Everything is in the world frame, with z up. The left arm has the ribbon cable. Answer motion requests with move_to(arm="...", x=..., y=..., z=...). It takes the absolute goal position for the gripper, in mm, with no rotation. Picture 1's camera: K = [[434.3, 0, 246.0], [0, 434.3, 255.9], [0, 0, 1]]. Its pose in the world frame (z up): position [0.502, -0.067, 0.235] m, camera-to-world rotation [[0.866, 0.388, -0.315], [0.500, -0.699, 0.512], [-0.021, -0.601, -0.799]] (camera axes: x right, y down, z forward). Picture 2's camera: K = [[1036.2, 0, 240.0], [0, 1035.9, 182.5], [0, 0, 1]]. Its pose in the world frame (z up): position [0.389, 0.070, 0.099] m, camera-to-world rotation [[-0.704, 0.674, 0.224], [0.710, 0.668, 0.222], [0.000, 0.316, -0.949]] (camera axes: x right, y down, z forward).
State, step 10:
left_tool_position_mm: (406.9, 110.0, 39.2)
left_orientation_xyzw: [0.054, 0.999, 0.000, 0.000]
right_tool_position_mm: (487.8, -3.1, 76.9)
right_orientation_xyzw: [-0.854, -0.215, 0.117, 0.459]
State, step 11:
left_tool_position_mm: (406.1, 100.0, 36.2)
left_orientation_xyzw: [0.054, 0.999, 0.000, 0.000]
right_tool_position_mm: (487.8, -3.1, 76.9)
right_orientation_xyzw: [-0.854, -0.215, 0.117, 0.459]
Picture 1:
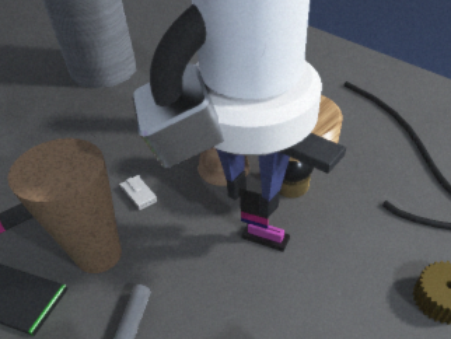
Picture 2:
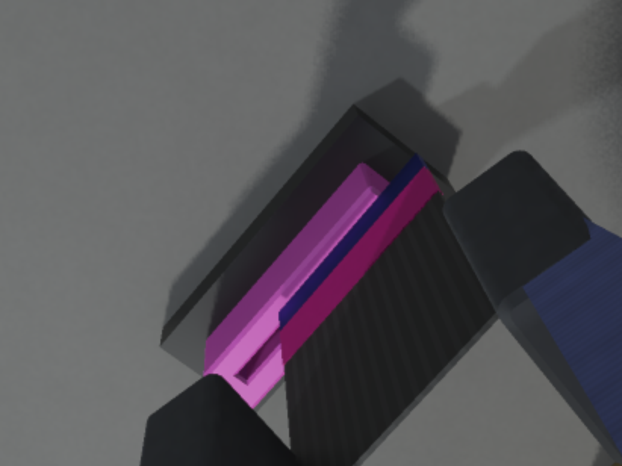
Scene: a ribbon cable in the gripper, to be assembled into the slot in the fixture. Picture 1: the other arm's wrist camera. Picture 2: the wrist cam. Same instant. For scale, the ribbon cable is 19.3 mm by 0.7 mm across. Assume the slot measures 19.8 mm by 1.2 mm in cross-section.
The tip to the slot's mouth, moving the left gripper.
move_to(arm="left", x=413.5, y=102.6, z=35.1)

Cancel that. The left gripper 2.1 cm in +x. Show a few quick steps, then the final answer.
Now at (406.1, 100.0, 36.2)
Move by (21.0, 0.0, 0.0)
x: 406.1 + 21.0 = 427.1
y: 100.0 + 0.0 = 100.0
z: 36.2 + 0.0 = 36.2
=> move_to(arm="left", x=427.1, y=100.0, z=36.2)
